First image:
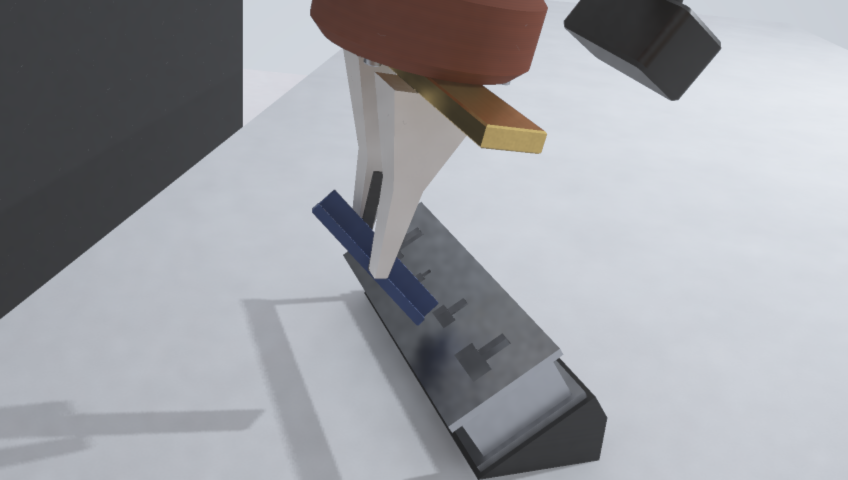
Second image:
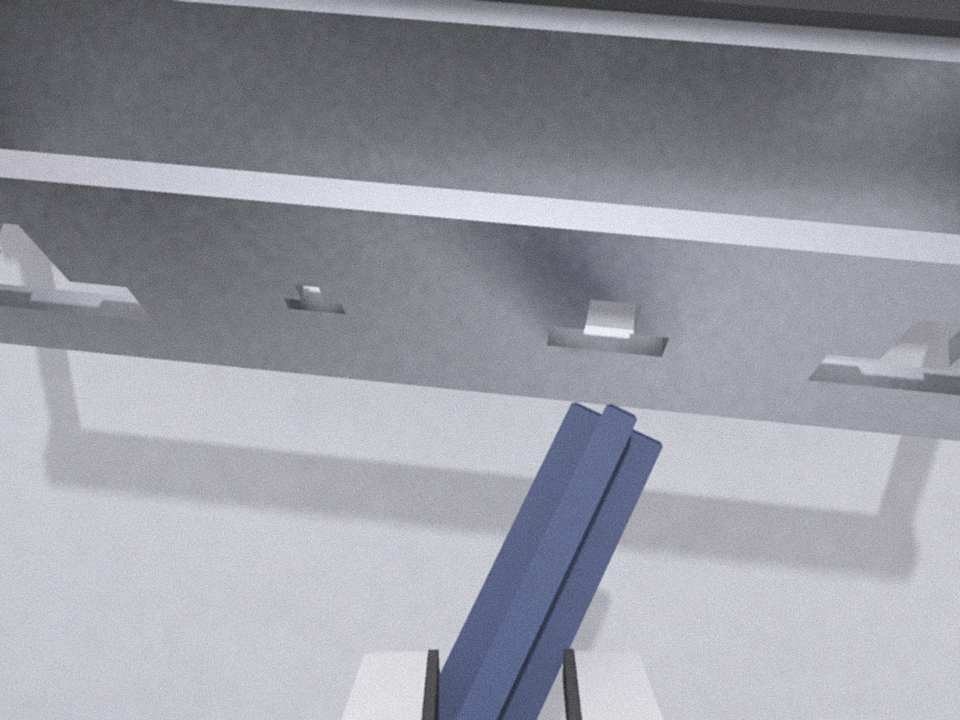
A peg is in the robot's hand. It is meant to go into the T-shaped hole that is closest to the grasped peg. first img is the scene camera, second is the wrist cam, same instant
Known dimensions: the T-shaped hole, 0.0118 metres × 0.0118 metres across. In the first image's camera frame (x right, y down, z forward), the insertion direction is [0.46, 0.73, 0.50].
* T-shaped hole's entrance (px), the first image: (451, 310)
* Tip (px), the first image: (427, 312)
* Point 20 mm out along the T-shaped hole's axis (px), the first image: (425, 268)
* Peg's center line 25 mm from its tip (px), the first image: (377, 259)
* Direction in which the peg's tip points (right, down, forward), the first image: [0.66, 0.73, 0.17]
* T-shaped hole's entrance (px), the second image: (609, 328)
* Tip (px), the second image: (619, 418)
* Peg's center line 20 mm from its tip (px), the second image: (533, 599)
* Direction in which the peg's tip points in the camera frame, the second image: [0.45, -0.88, 0.19]
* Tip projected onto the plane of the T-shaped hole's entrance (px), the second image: (623, 359)
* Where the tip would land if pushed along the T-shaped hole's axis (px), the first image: (435, 326)

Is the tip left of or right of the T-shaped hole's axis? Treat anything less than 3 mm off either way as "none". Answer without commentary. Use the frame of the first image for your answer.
Left

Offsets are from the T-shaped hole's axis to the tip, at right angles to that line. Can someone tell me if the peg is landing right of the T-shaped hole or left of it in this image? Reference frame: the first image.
It's landing left of it.

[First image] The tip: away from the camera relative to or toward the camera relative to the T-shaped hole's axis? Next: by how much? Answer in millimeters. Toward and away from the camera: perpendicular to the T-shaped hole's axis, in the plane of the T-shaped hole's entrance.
2 mm toward

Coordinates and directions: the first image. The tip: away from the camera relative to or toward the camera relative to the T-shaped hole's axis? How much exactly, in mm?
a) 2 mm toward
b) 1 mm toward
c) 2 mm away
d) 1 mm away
a

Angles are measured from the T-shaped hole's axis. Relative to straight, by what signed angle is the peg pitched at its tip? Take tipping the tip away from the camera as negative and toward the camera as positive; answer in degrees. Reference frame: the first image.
+20°

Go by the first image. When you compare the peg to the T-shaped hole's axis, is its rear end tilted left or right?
Left

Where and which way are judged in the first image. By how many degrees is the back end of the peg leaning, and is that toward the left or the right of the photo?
9°, toward the left.
